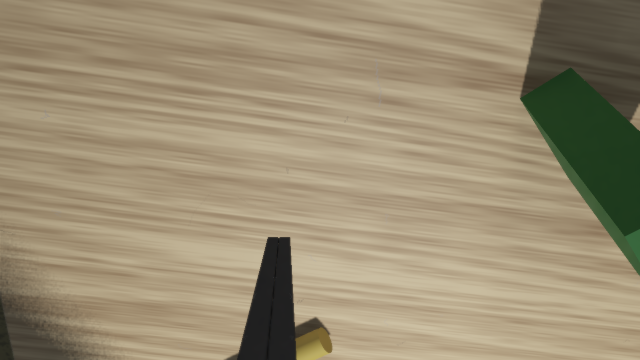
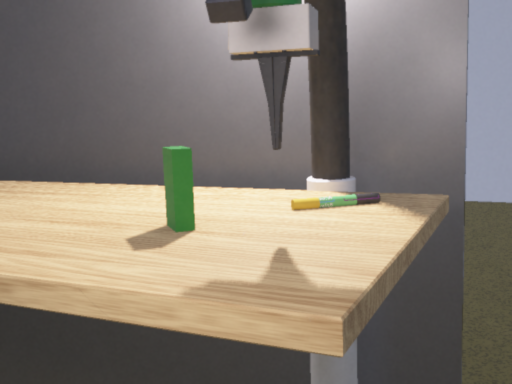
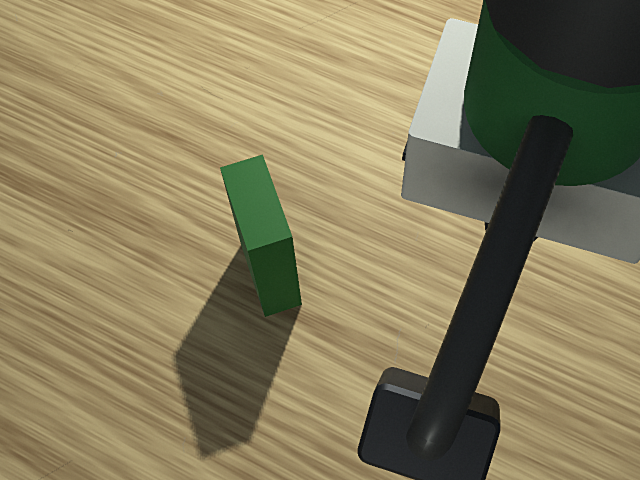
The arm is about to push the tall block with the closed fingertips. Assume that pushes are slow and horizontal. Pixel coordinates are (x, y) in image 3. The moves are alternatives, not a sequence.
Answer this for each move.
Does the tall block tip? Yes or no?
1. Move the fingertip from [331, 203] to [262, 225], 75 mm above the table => Yes
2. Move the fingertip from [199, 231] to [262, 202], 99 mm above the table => Yes
